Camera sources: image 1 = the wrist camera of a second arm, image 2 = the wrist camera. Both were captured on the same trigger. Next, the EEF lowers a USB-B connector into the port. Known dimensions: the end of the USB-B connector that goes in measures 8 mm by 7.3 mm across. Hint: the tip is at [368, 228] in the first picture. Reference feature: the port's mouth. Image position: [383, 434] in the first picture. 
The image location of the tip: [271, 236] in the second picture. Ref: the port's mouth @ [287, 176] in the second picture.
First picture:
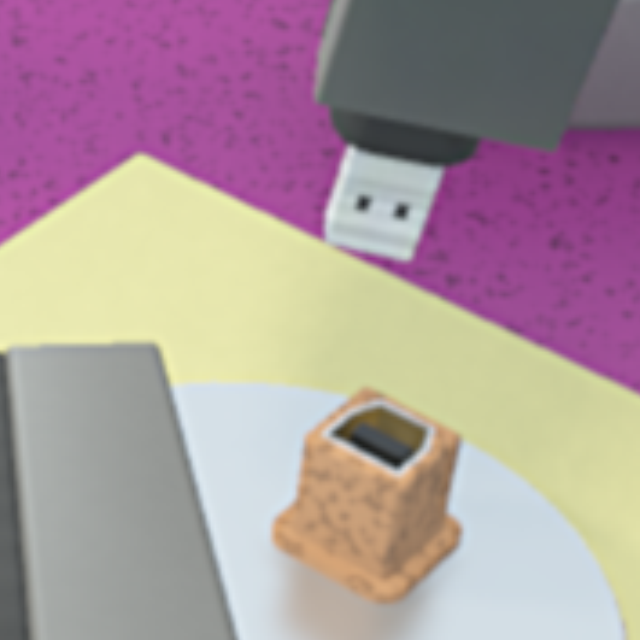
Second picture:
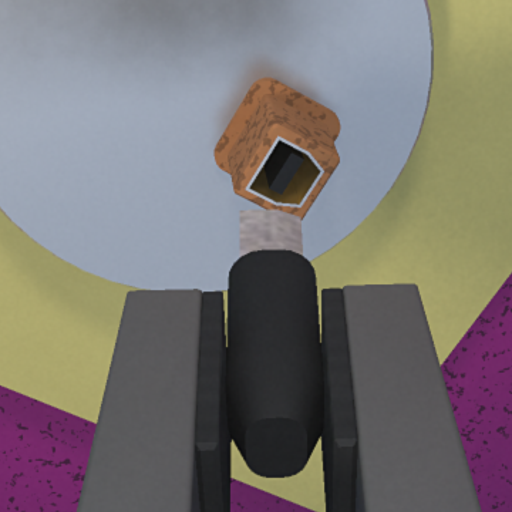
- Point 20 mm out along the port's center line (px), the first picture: [411, 278]
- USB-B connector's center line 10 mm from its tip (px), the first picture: [396, 146]
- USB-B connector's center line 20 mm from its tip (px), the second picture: [273, 339]
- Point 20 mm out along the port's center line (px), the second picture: [304, 237]
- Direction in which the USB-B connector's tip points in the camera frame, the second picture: [-0.02, -0.63, 0.77]
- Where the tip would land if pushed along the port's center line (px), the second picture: [250, 145]
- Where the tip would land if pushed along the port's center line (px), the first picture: [330, 461]

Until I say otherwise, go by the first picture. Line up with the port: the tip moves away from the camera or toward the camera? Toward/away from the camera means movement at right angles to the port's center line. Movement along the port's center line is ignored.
Away

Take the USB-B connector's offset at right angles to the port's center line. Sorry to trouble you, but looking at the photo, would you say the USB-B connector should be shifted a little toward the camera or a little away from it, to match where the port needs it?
away

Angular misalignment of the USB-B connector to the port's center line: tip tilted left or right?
Left

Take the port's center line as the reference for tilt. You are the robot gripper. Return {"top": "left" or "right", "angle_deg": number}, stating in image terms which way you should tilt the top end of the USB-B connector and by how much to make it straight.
{"top": "left", "angle_deg": 8}

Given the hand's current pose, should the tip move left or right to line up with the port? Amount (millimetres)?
4.8 mm right

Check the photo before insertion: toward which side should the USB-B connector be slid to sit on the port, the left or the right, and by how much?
The right, 4.8 mm

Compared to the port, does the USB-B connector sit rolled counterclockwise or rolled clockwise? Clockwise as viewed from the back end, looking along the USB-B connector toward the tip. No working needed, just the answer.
Counterclockwise

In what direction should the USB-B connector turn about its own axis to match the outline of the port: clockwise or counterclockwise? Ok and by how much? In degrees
32 deg clockwise

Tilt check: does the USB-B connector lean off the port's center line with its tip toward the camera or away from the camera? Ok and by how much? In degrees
5 deg away

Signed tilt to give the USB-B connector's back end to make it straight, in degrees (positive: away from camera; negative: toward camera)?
+5°

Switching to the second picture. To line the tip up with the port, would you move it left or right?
Right

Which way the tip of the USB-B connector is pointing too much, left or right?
It points too much to the right.
